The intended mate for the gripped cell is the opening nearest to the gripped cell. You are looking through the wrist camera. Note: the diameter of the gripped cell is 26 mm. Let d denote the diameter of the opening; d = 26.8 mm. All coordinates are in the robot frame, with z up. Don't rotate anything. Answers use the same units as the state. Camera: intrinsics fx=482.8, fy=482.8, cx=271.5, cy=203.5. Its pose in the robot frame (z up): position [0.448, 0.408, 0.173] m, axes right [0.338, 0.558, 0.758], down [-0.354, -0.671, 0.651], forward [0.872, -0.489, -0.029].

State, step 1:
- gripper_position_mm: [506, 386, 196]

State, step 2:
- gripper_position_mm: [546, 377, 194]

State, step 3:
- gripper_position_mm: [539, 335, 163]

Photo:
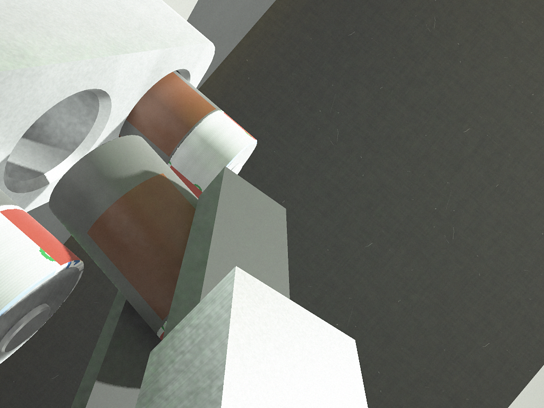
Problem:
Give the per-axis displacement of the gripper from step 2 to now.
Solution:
[-7, -42, -31]

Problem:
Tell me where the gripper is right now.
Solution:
[539, 335, 163]
